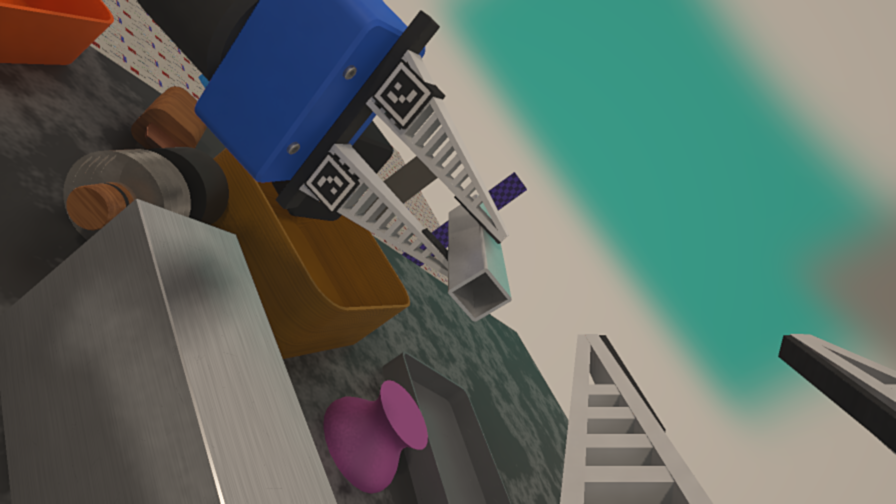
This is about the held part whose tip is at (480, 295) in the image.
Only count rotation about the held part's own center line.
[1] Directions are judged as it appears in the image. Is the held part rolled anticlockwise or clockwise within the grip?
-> clockwise
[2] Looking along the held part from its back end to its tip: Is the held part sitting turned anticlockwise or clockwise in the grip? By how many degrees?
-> anticlockwise, 12.4°
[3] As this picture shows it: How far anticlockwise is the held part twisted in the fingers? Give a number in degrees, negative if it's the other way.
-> -12.4
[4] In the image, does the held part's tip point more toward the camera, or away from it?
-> toward
